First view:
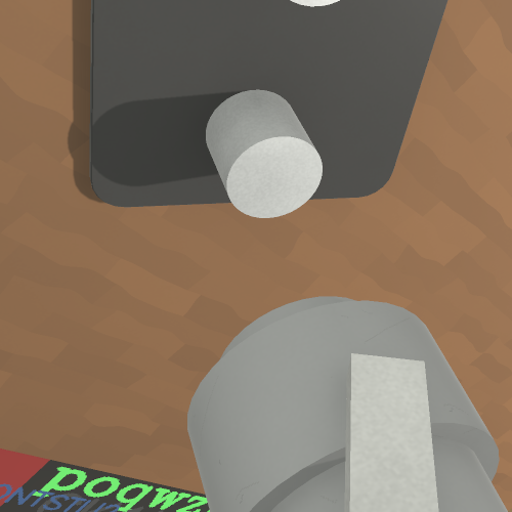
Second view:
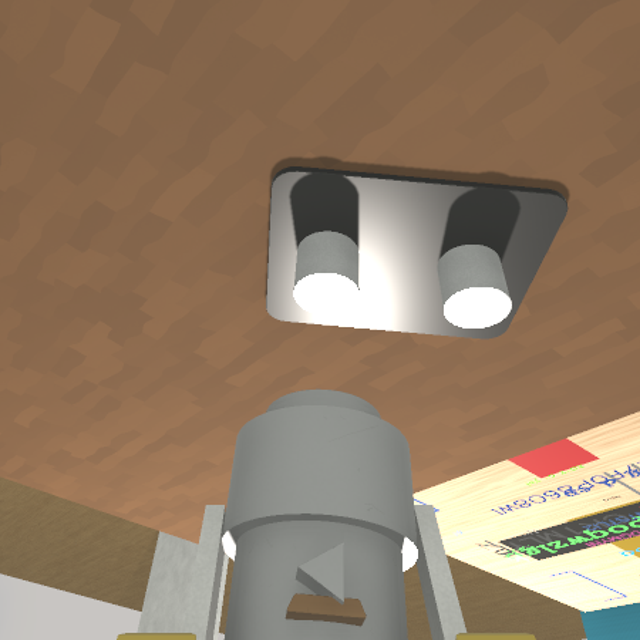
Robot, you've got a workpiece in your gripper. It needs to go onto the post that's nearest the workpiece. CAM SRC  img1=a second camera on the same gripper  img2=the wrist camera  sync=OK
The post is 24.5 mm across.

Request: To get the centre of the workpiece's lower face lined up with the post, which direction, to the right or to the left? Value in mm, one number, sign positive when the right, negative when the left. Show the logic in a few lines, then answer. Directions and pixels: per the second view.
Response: Leading end at (323, 419), post at (326, 294)
Gap along the axis ≈ 56.3 mm
Pushed straight on, it lands at (327, 272)
Its miss has a component of 0.7 px to the right
Scale that way ≈ 2.75 px/mm
Offset = 0.7 / 2.75 = 0.3 mm
So: -0.3
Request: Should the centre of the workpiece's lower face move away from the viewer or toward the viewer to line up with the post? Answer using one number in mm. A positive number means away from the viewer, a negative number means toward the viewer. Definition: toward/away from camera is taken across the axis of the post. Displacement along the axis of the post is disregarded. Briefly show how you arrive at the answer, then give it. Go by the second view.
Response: The second view: leading end at (323, 419), post at (326, 294)
The first view: leading end at (300, 357), post at (275, 179)
Let g be the gap along the axis, d the offset away from the second view's camera, and s the offset to the right in the second view
s ≈ 0.2 mm
In the second view it looks 35.3 mm out along the axis: 0.77 g + 0.64 d = 35.3
In the first view it looks -11.0 mm across the axis (right is positive): 0.89 d + 0.45 s = -11.0
Solving: g = 56.2 mm, d = -12.5 mm
So: 12.5
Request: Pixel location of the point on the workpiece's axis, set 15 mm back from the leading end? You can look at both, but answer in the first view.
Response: (327, 420)
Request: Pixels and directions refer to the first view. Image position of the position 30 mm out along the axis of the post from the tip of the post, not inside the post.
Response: (316, 259)
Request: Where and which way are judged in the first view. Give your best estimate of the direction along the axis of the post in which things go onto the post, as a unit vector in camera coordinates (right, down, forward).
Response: [-0.37, -0.67, 0.64]
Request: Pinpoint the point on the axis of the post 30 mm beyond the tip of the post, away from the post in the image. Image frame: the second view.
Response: (324, 364)
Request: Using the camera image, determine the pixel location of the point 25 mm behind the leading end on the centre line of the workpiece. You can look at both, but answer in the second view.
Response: (320, 511)
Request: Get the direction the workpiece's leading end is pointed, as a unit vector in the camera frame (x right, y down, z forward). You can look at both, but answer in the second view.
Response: [0.06, -0.67, 0.74]
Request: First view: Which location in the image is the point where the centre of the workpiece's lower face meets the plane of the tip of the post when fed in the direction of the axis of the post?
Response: (225, 182)
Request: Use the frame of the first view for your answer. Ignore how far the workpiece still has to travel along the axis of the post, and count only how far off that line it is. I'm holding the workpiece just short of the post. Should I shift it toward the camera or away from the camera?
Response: I should shift it away from the camera.
